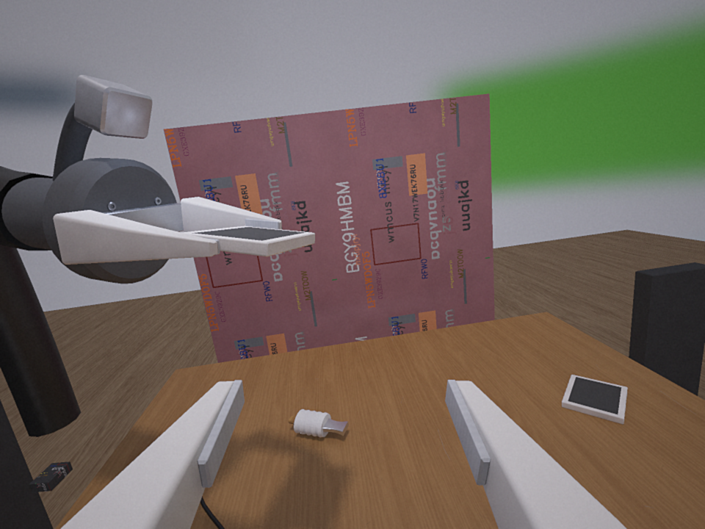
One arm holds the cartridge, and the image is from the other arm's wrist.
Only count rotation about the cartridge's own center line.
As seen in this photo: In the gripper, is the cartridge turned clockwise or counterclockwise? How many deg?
Clockwise, 6 degrees
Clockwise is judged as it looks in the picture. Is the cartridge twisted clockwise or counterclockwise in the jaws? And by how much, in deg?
Clockwise, 6 degrees
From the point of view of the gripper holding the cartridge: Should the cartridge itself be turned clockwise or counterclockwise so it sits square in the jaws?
Clockwise
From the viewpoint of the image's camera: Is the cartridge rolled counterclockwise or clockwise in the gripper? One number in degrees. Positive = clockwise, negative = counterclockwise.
+6
